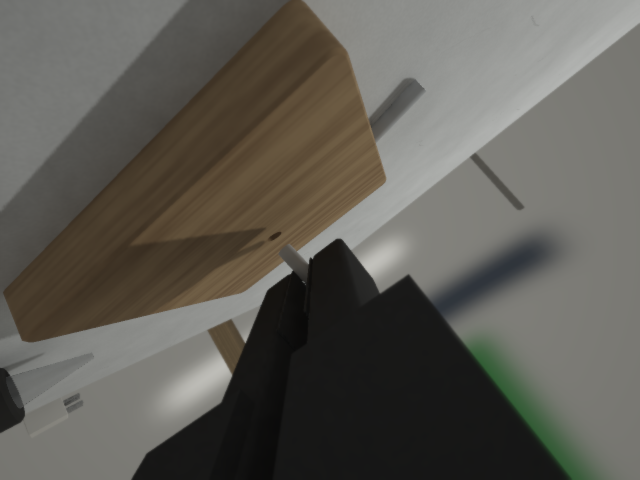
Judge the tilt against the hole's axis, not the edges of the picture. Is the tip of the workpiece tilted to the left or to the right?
The tip is tilted to the left.
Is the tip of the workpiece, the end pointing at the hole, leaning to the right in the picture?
No
